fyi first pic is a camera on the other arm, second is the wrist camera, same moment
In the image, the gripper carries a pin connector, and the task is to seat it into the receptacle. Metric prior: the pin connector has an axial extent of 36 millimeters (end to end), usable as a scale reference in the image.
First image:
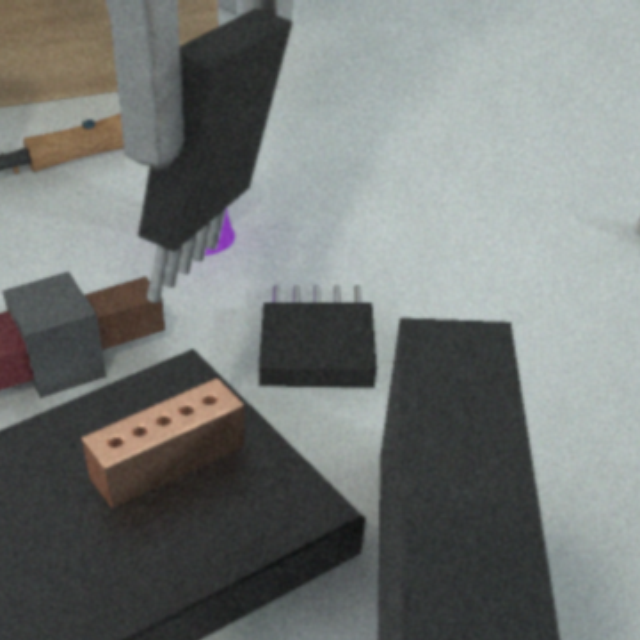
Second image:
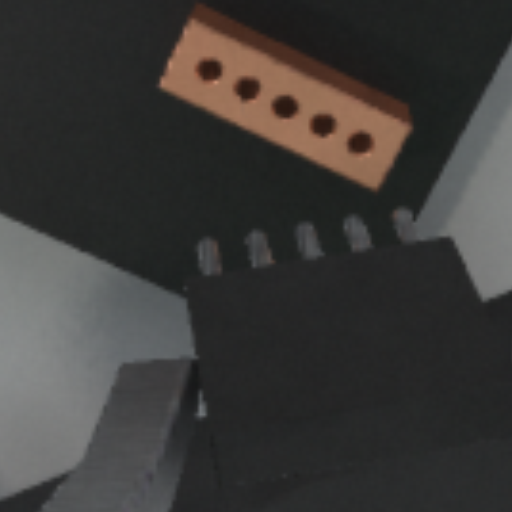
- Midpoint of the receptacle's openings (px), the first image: (163,419)
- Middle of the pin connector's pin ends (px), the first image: (184,271)
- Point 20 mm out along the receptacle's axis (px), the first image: (153,333)
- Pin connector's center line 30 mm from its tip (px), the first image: (226,78)
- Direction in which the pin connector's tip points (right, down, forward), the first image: [-0.17, 0.70, 0.70]
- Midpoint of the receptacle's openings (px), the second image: (285,107)
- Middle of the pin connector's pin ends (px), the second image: (304,231)
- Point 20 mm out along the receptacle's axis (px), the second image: (281,150)
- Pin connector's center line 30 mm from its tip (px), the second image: (357,397)
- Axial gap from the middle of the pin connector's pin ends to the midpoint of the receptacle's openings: 32.3 mm
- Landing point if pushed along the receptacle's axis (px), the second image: (307,150)
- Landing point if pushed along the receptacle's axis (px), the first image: (195,420)

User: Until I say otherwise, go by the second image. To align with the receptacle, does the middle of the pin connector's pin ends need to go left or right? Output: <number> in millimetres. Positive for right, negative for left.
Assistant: -2.6

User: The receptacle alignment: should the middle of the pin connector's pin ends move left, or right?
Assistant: Left

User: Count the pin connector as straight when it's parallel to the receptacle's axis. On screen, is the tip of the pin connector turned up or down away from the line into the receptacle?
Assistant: up

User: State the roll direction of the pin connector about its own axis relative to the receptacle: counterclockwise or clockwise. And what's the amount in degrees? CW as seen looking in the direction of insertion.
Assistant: Counterclockwise, 32°

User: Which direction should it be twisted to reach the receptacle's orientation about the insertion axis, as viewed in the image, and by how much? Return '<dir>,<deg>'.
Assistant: clockwise,32

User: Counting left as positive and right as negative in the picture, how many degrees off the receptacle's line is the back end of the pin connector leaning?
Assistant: -9°

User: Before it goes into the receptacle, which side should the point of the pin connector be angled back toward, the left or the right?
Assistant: It should be angled back toward the right.

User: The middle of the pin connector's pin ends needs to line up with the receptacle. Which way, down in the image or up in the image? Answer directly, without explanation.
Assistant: Up

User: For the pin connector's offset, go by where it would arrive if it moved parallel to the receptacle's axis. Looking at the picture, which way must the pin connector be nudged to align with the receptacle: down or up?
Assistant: Up
